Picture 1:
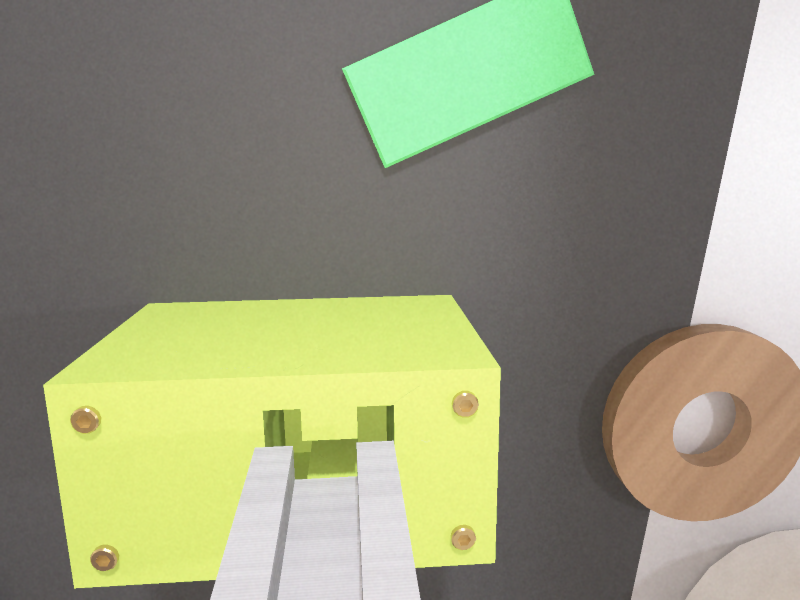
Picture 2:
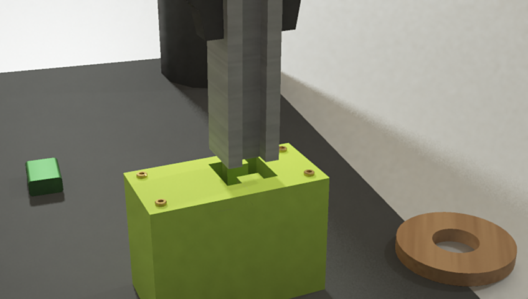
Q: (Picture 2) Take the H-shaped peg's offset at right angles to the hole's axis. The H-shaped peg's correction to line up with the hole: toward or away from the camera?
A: Away
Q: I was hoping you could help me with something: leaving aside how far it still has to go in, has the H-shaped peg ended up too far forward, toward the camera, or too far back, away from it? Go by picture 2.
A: forward
